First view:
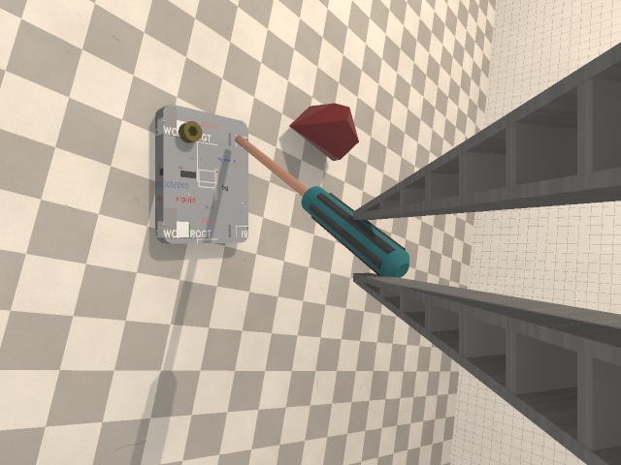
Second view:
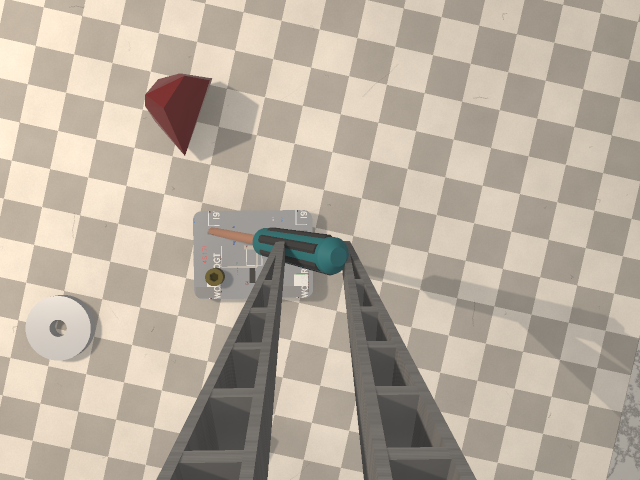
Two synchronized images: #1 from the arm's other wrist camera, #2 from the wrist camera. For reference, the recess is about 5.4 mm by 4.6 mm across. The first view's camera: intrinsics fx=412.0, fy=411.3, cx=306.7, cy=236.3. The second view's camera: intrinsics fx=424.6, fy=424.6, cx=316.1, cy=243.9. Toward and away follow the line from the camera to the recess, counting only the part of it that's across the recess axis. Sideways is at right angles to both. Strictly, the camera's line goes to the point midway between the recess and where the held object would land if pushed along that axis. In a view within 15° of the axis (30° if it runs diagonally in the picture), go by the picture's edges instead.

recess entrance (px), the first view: [193, 131]
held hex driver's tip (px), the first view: [238, 138]
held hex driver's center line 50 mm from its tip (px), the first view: [282, 174]
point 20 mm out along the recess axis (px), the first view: [213, 123]
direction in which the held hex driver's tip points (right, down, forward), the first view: [-0.55, -0.51, 0.66]
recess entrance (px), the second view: [213, 277]
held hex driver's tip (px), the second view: [211, 231]
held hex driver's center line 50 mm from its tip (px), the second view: [242, 237]
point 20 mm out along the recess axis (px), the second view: [205, 280]
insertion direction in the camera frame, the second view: [-0.01, -0.02, 1.00]
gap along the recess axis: 1.1 mm
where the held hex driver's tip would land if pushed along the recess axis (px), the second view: [212, 231]
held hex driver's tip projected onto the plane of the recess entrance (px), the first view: [236, 138]
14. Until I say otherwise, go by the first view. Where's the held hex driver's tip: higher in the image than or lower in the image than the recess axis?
lower
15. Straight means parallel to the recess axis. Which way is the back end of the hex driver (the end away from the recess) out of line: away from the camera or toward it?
Toward it
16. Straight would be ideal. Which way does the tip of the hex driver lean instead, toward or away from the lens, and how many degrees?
Away from the lens, 18°
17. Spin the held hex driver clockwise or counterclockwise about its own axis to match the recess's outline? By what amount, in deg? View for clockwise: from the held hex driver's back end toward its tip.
Can't tell exactly from this view: somewhere between 20° clockwise and 10° counterclockwise. A closer look or another angle would help.
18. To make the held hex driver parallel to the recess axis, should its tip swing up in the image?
no
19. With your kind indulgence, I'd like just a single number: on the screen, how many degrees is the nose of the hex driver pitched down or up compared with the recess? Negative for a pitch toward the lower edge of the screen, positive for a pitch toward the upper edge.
+26°
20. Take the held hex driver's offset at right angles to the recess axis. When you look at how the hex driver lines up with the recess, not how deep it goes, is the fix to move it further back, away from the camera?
No
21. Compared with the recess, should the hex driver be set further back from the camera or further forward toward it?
Further forward
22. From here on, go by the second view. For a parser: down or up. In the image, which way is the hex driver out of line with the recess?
up
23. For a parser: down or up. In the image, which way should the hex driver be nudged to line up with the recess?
down
